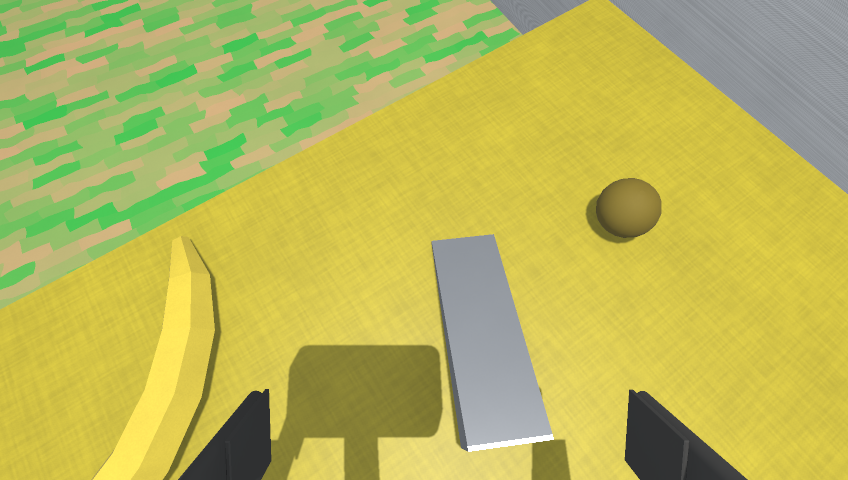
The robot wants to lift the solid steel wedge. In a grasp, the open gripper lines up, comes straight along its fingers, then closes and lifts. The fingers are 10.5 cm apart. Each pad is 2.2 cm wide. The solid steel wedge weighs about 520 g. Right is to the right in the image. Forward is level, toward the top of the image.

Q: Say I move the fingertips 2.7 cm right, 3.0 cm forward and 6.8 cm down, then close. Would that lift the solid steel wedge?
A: Yes.

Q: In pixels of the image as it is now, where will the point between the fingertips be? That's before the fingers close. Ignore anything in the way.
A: [494, 355]

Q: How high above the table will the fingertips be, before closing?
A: 2.2 cm
